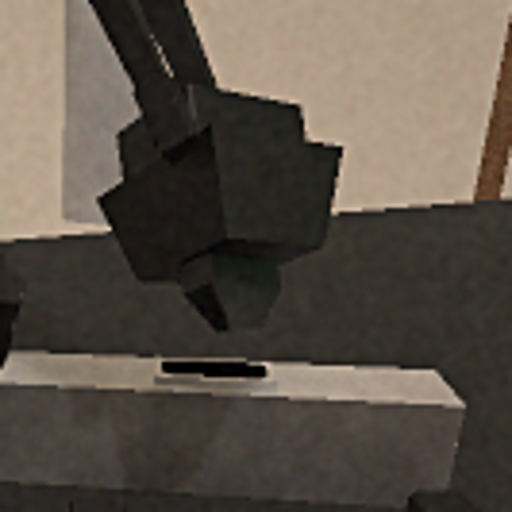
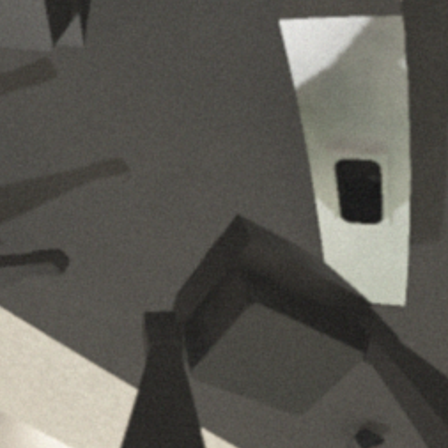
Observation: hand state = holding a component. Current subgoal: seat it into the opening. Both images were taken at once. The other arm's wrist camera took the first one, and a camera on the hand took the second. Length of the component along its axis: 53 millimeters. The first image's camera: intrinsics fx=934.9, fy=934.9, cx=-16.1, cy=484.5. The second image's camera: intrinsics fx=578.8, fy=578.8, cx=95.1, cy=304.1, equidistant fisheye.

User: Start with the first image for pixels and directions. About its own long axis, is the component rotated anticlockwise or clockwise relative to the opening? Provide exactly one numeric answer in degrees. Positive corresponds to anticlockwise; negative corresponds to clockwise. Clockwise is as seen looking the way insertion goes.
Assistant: 42

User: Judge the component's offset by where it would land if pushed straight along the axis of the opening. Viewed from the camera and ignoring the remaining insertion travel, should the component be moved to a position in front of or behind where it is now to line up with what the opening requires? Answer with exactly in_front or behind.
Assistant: behind

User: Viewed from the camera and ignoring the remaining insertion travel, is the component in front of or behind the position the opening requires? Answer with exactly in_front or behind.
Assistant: in_front

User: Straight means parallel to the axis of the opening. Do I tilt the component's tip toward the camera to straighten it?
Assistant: No.

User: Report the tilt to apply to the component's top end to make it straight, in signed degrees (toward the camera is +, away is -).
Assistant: +27°

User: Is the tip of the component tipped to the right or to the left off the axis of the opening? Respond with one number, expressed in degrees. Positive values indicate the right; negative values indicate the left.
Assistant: 14

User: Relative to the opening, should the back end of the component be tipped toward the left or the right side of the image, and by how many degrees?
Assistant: Toward the right side, 14 degrees

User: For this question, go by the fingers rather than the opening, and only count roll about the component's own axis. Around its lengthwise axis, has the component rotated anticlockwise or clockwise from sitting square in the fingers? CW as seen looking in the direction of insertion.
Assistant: Clockwise
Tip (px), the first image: [239, 332]
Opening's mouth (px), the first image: [213, 368]
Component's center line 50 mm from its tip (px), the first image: [210, 133]
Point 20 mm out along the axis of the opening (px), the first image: [220, 299]
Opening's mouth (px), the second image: [359, 193]
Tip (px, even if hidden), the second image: [238, 243]
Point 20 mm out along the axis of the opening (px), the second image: [354, 242]
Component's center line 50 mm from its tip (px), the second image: [277, 357]
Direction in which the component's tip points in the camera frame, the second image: [-0.01, -0.65, 0.76]
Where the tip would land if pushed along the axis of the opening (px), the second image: [251, 195]
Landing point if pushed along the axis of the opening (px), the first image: [230, 412]

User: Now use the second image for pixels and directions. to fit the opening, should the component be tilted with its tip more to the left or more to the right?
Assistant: right

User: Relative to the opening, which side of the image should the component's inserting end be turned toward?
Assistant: Right

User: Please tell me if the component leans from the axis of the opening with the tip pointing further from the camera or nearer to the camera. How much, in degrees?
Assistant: Further, 19 degrees

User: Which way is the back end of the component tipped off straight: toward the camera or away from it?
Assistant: The back end is tipped toward the camera.
